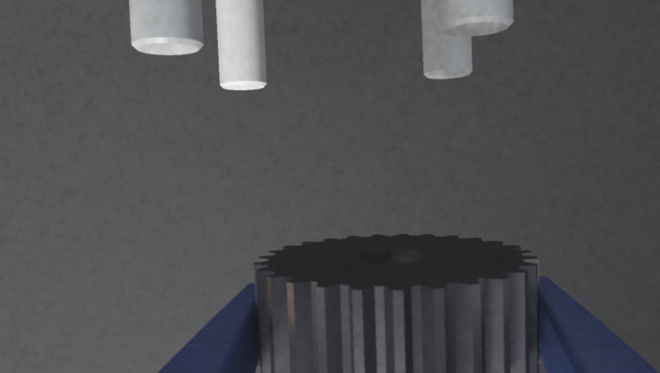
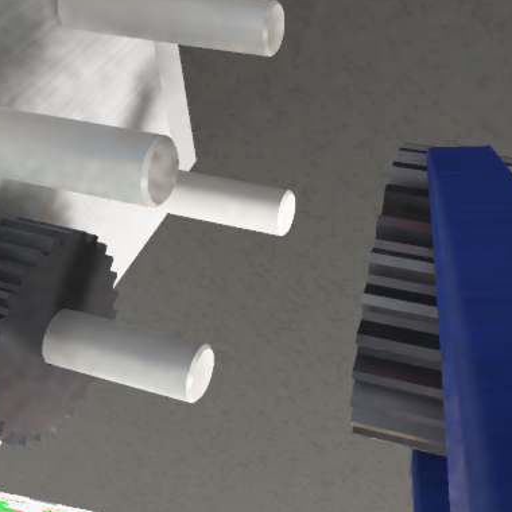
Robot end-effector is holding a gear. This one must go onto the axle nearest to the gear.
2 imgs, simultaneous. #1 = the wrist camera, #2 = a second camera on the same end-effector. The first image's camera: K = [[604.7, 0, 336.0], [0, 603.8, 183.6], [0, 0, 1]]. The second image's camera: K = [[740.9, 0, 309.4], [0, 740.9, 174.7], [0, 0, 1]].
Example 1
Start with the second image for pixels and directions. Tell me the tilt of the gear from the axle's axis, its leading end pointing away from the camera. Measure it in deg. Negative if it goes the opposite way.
-2
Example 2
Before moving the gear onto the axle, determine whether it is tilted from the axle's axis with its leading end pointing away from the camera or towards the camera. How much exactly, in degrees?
towards, 2 degrees
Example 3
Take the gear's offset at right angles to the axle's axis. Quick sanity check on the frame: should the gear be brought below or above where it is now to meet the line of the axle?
Above
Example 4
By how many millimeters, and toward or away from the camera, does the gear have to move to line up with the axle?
8.8 mm toward the camera.
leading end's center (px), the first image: (393, 255)
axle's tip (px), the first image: (475, 29)
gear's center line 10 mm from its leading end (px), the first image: (395, 323)
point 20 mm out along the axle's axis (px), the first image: (480, 171)
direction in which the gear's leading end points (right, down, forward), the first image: [-0.03, -1.00, -0.07]
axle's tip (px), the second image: (163, 172)
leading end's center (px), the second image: (383, 285)
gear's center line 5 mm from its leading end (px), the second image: (419, 292)
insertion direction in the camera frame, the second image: [-0.95, -0.17, 0.27]
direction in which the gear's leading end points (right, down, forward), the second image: [-0.96, -0.15, 0.23]
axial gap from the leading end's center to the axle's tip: 31.7 mm
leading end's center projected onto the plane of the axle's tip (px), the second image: (176, 241)
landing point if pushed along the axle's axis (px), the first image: (384, 35)
